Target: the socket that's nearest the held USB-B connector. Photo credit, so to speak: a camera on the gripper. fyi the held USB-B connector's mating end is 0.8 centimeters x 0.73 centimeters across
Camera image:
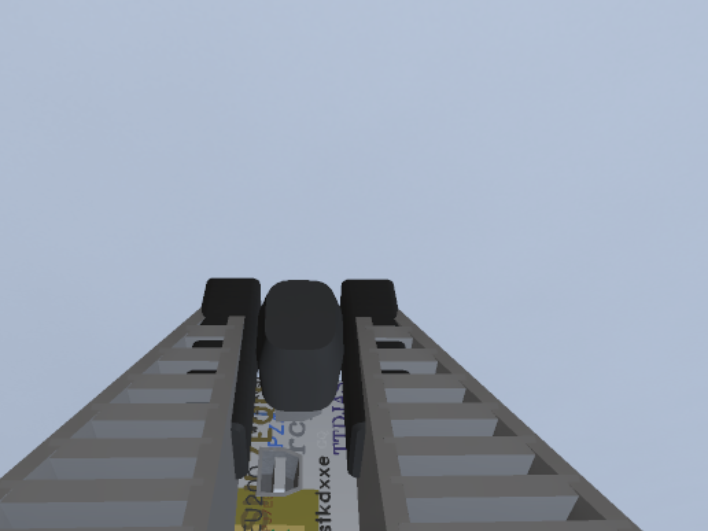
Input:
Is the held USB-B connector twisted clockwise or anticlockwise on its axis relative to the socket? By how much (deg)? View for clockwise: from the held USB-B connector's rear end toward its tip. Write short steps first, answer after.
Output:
Across its tip, its midline runs from (277, 397) to (321, 397)
Matched to the socket, that would run from (277, 397) to (321, 397)
So it's rolled about 0°
So: 0 degrees
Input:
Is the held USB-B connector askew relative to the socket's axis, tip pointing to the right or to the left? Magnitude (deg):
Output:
right, 3 degrees
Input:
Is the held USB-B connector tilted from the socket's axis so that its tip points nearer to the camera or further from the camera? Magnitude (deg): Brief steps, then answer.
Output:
If it were straight, the held USB-B connector would be seen about 28° from end-on
It's seen about 17° from end-on
Its rear end leans 28 - 17 = 11° nearer to the camera, so its tip points further from the camera
So: further, 11 degrees
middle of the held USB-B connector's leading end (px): (299, 397)
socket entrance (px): (280, 471)
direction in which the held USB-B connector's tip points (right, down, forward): [-0.06, 0.56, 0.83]
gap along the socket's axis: 30.2 mm
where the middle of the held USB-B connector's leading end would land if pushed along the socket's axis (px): (284, 470)
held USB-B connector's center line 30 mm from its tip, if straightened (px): (321, 282)
